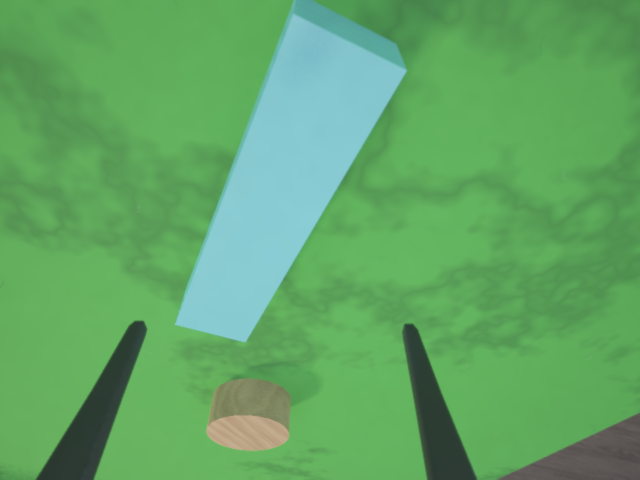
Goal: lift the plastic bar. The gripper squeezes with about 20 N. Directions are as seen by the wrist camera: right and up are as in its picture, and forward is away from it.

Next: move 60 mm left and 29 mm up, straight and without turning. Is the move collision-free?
Yes

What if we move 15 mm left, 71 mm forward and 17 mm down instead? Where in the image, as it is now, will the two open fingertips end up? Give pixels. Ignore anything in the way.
(179, 332) and (336, 334)

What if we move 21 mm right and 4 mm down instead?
(227, 342) and (484, 345)
